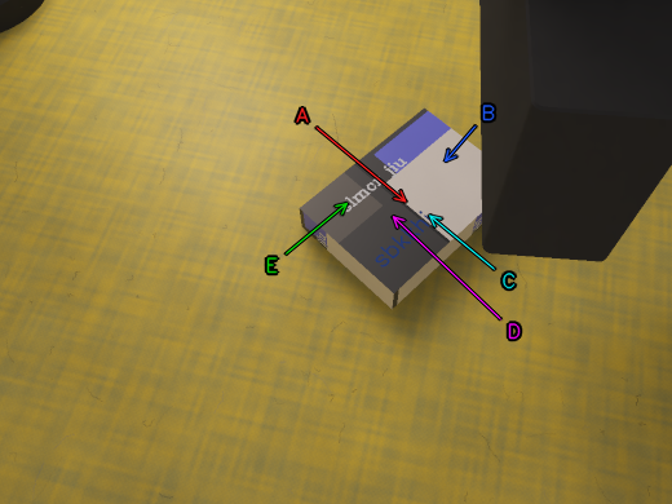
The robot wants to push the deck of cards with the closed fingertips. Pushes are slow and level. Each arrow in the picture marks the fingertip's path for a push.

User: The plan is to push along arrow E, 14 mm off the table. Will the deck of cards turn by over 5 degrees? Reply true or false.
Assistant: true
